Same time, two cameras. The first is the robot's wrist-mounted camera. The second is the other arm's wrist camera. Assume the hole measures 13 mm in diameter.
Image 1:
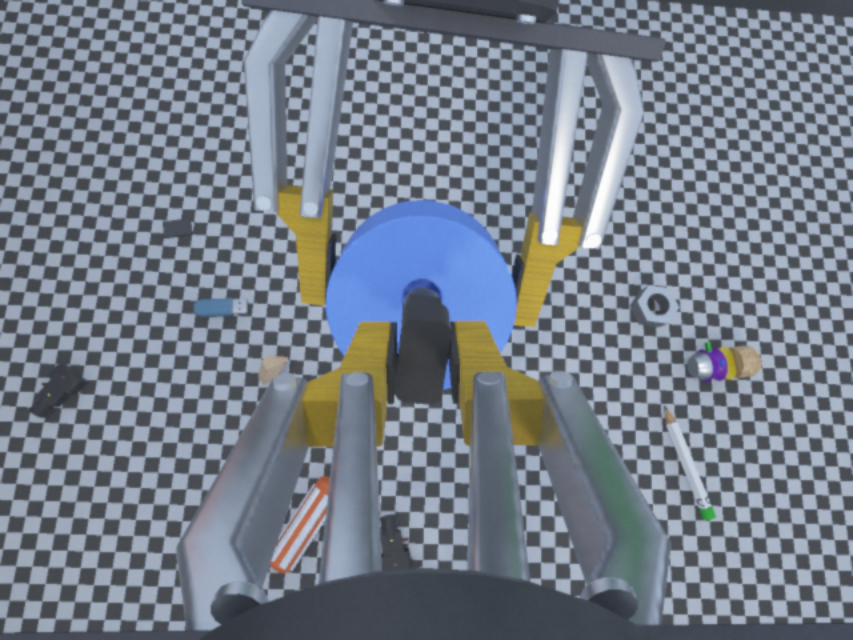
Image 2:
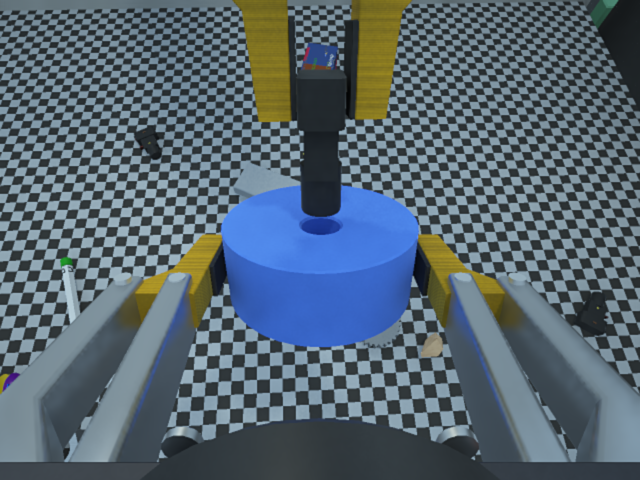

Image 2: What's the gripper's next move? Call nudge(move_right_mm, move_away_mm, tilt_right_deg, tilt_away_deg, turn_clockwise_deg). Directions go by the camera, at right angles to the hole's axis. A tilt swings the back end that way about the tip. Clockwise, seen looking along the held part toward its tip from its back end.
nudge(0.0, 0.0, 0, 0, 0)
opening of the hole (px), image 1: (422, 298)
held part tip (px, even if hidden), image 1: (422, 304)
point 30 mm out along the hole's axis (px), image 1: (422, 336)
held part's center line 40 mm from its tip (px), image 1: (422, 363)
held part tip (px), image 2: (320, 209)
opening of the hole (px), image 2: (320, 224)
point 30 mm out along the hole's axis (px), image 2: (321, 132)
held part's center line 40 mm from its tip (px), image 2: (321, 75)
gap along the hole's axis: 6 mm
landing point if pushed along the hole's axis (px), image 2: (320, 224)
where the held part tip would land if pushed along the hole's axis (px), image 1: (422, 298)
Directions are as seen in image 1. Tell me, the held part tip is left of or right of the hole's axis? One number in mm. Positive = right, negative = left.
0
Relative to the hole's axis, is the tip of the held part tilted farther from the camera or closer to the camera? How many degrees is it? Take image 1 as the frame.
0°
